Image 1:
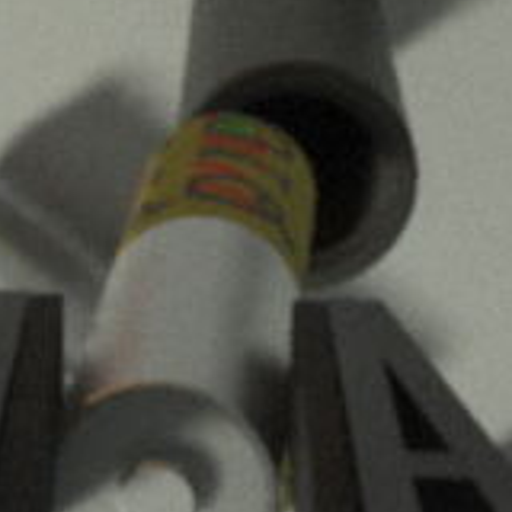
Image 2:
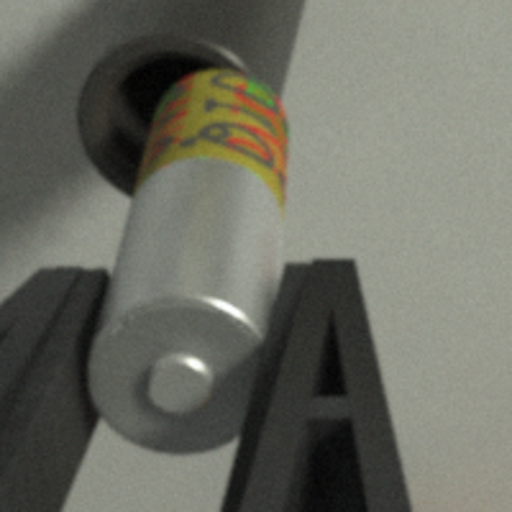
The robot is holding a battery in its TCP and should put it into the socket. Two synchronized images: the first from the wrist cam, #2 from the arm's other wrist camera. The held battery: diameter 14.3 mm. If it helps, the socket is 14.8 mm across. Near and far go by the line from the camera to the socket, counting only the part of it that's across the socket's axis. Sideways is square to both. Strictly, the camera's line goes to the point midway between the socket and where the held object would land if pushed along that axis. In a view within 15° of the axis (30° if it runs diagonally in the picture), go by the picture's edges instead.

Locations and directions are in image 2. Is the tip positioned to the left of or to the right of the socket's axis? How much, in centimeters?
Right, 0.49 cm

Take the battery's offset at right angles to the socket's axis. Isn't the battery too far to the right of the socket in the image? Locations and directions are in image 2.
Yes

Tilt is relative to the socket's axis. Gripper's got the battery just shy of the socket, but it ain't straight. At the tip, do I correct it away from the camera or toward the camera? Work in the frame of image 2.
Toward

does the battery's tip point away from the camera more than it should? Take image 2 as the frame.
yes

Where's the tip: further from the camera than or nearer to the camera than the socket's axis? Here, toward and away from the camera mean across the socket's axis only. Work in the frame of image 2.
Nearer

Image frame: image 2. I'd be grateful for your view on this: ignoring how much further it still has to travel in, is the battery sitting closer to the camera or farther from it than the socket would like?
closer

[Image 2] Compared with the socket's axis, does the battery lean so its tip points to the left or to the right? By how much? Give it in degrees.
Left, 3°

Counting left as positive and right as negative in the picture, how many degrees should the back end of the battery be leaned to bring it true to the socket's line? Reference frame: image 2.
3°
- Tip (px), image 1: [229, 192]
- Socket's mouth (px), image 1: [295, 179]
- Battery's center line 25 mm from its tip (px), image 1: [200, 317]
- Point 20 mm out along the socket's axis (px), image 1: [300, 267]
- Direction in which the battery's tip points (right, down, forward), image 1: [0.11, -0.30, 0.95]
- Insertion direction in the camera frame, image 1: [0.04, -0.28, 0.96]
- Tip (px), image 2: [221, 131]
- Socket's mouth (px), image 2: [174, 125]
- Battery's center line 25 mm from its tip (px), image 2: [204, 235]
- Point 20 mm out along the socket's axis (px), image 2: [141, 209]
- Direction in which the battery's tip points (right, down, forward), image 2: [-0.09, -0.34, 0.94]
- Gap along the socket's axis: 0.29 cm
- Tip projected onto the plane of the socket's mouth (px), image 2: [225, 120]
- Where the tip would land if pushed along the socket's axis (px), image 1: [229, 181]

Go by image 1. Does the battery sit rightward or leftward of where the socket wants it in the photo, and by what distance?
Leftward, 5.5 mm
